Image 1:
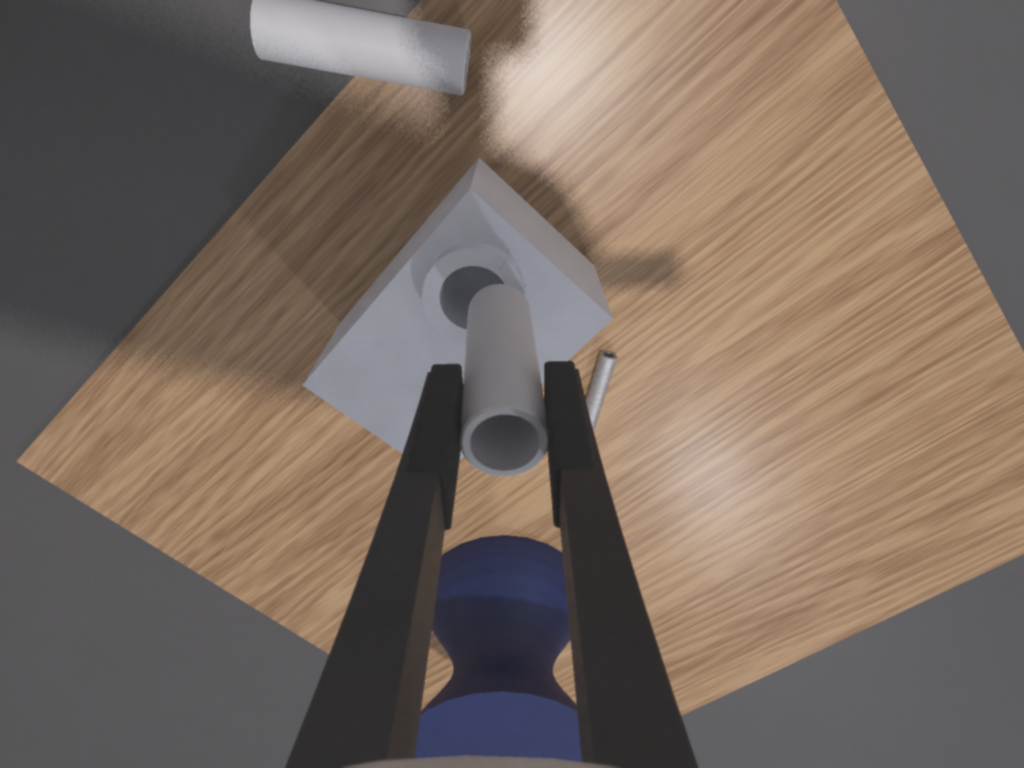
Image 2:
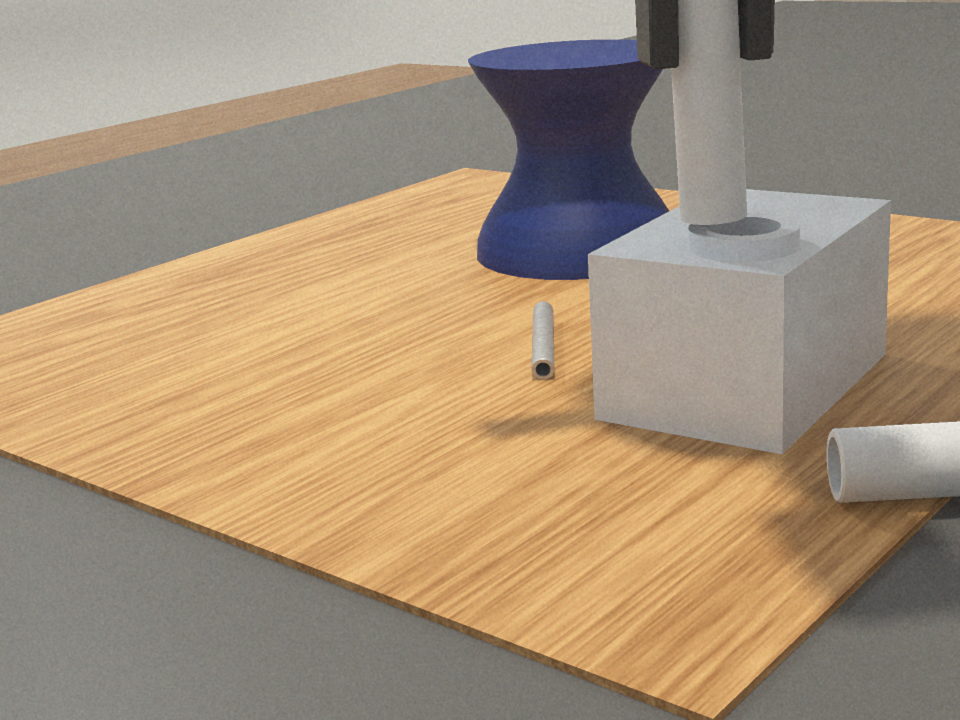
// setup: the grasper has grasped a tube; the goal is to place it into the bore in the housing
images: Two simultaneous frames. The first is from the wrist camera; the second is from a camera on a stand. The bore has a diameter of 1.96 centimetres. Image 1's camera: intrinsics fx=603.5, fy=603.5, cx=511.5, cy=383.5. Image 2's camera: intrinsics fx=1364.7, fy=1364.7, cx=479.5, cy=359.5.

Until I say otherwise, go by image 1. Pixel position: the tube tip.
(499, 313)

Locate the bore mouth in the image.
(474, 299)

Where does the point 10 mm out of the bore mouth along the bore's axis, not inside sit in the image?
(471, 313)

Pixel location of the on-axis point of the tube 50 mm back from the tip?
(503, 413)

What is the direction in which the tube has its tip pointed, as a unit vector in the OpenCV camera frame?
[-0.04, -0.52, 0.85]

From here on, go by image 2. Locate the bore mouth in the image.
(743, 226)

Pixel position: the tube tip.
(713, 216)

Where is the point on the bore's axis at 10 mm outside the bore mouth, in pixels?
(743, 189)

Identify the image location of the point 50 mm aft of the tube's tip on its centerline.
(703, 26)

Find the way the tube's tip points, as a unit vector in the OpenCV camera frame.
[0.11, 0.94, 0.32]

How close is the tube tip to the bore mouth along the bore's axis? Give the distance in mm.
2.6 mm

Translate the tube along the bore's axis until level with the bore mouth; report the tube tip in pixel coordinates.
(713, 225)

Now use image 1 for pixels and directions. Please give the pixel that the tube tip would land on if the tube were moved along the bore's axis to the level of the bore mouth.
(499, 310)

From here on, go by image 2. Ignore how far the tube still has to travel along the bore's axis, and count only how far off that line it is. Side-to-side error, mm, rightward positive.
-7.9 mm

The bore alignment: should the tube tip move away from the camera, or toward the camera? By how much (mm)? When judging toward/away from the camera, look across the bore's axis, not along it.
Toward, 0.9 mm

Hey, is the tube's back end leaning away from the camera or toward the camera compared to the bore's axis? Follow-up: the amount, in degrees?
Away, 1 degree

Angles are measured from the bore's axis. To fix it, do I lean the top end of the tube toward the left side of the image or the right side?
Right side

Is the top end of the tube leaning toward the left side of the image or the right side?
Left side
